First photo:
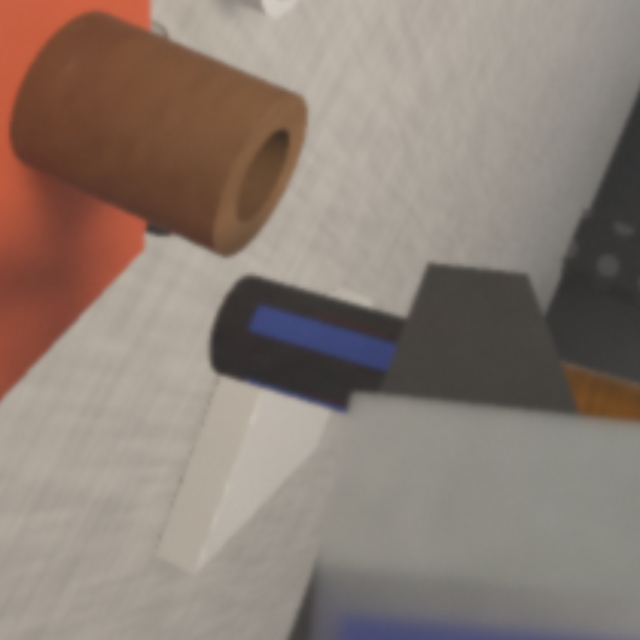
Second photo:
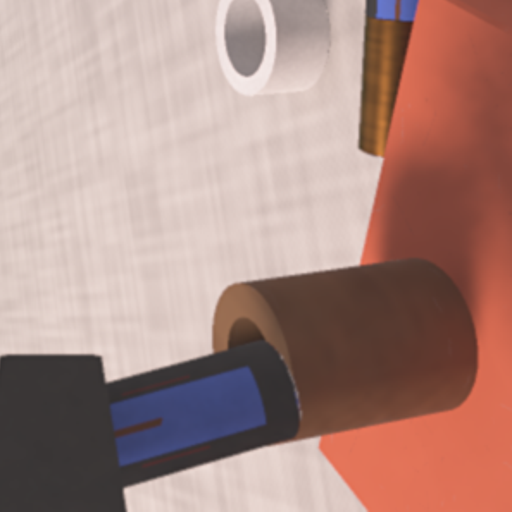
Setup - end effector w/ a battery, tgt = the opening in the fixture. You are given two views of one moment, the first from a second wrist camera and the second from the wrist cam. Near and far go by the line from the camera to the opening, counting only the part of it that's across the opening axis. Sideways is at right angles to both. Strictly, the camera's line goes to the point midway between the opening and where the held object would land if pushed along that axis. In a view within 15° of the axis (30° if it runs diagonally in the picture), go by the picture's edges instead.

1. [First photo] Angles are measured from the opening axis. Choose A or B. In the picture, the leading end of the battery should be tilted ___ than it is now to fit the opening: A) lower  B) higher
B

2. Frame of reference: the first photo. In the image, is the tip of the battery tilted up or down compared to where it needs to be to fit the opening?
down

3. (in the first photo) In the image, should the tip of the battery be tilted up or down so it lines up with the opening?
up

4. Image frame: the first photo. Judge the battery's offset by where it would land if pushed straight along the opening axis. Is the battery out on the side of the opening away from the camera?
No

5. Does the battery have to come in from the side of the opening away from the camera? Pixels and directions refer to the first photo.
No

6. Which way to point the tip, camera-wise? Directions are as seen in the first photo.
Toward the camera.

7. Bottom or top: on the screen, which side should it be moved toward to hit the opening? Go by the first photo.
top
